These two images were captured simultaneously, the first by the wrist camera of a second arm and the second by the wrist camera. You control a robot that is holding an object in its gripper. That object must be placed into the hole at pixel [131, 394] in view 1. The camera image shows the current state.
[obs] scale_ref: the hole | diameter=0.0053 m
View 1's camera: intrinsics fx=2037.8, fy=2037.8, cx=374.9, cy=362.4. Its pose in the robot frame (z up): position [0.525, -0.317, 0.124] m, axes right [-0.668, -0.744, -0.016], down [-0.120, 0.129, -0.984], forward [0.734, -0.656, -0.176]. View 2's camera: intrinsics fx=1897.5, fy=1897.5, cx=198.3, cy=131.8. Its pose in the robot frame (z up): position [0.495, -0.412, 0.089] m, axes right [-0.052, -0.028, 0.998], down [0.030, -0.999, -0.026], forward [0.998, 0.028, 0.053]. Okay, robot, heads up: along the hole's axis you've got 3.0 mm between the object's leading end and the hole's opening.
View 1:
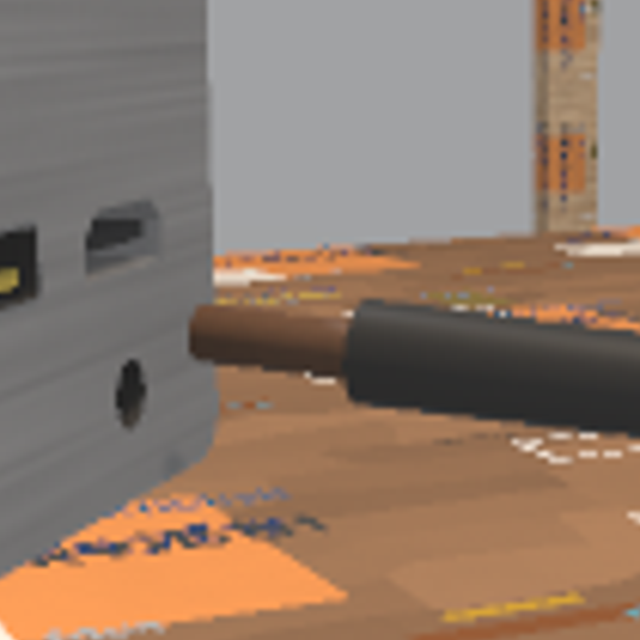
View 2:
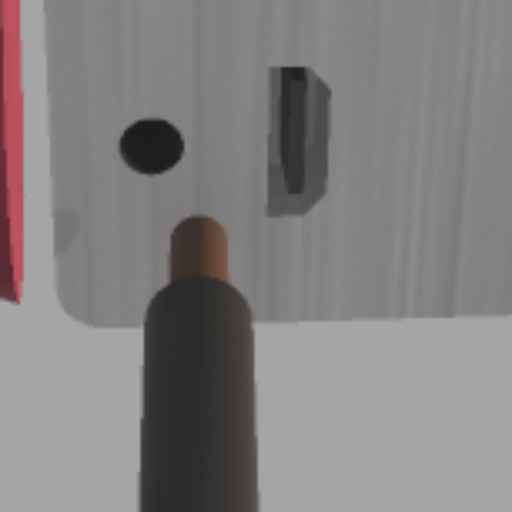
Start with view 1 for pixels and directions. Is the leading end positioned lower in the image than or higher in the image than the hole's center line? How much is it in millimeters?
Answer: Higher, 5.2 mm

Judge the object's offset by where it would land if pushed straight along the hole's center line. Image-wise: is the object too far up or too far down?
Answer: Too far up

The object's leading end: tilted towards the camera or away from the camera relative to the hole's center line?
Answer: Away

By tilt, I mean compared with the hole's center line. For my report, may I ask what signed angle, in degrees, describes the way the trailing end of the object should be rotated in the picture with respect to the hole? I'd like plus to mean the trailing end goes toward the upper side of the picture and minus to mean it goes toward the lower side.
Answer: +4°

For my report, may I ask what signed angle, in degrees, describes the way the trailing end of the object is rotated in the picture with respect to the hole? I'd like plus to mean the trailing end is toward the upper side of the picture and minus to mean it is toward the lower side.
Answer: -4°

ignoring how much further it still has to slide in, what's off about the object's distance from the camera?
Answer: it's too far

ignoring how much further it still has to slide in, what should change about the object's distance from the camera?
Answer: make it closer
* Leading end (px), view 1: x=201, y=332
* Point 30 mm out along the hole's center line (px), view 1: x=501, y=411
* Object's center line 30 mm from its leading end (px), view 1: x=551, y=374
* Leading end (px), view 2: x=198, y=239
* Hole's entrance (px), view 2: x=151, y=146
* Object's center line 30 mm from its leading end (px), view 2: x=198, y=432
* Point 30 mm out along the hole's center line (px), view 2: x=167, y=357
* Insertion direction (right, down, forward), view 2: [-0.06, -0.49, 0.87]
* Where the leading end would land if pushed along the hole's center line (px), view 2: x=196, y=220
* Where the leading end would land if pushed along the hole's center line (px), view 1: x=166, y=331
